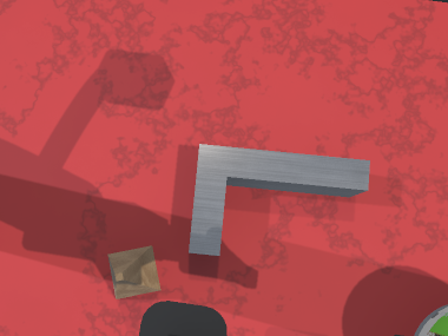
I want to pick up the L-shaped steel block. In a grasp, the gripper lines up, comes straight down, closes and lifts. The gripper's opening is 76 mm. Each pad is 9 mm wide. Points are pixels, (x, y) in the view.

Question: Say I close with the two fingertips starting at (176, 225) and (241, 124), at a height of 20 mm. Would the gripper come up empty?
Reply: Yes.
